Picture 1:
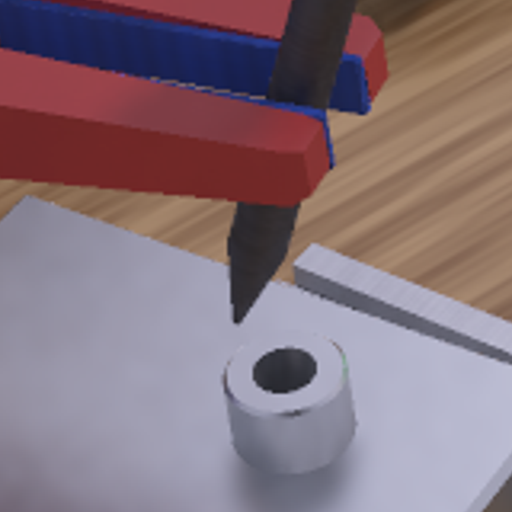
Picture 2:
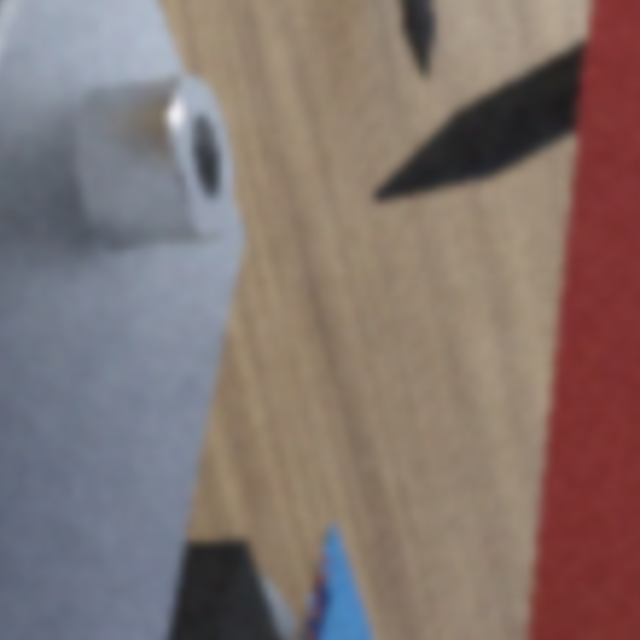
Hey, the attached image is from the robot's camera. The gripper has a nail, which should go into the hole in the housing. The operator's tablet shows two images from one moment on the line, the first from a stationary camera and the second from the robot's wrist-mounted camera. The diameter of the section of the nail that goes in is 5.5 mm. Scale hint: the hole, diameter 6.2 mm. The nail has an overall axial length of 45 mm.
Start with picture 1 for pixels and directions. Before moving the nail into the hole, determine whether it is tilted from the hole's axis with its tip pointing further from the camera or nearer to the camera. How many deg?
nearer, 5°
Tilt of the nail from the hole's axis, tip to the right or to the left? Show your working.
Tip at (236, 321)
30 mm back along its center line: (312, 45)
If it were straight, that would be at (195, 64)
The difference has a component of 119.1 px to the right
At about 11.57 px/mm, that's 119.1 / 11.57 = 10.3 mm
Its tail end leans asin(10.3 / 30) = 20° that way, so its tip points to the left
Answer: left
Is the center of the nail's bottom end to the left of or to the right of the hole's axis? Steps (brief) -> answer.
Tip at (236, 321), hole at (284, 370)
Gap along the axis ≈ 10.9 mm
Pushed straight in, it lands at (250, 408)
Its miss has a component of 39.4 px to the left
Scale that way ≈ 10.78 px/mm
Offset = 39.4 / 10.78 = 3.7 mm
Answer: left
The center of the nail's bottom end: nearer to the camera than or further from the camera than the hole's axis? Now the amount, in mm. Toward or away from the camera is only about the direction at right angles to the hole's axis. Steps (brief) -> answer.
Picture 1: tip at (236, 321), hole at (284, 370)
Picture 2: tip at (375, 198), hole at (206, 156)
Let g be the gap along the axis, d the offset away from picture 1's camera, and s the offset to the right in picture 1
s ≈ -3.7 mm
In picture 1 it looks 5.1 mm out along the axis: 0.73 g + 0.68 d = 5.1
In picture 2 it looks 11.4 mm out along the axis: 0.95 g - 0.3 d + 0.07 s = 11.4
Solving: g = 10.9 mm, d = -4.2 mm
Answer: nearer, 4.2 mm
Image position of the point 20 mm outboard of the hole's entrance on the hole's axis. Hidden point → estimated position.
(260, 209)
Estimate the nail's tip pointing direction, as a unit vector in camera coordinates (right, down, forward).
[-0.25, 0.86, 0.44]
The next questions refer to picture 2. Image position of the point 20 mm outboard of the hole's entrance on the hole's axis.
(482, 120)
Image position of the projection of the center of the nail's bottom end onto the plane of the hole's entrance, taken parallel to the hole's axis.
(230, 216)
